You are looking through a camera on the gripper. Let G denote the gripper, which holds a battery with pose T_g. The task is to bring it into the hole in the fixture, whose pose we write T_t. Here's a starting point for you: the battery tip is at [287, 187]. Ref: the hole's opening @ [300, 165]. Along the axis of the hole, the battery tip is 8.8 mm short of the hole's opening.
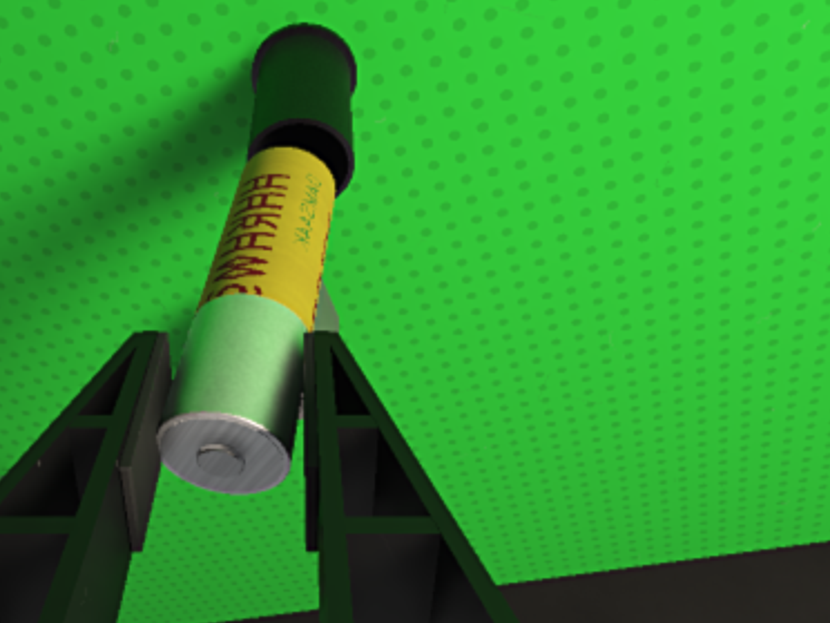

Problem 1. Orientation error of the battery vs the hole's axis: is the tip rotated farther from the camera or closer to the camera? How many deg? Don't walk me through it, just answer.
1° closer
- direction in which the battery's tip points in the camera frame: [0.14, -0.66, 0.74]
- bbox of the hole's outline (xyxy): [252, 123, 348, 204]
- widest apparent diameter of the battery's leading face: 95 px
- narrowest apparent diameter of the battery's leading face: 77 px
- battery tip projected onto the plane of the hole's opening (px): [289, 164]
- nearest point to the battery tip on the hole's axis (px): [299, 188]
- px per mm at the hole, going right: 4.4
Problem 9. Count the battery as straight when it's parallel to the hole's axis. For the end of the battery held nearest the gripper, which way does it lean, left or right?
left
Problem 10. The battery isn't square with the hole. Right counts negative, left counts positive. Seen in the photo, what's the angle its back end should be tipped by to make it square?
-6°
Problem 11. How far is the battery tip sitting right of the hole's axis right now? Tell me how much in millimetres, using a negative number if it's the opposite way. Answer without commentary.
-3
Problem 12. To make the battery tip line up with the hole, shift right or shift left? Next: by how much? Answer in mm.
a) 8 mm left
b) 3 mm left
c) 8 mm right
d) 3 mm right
d
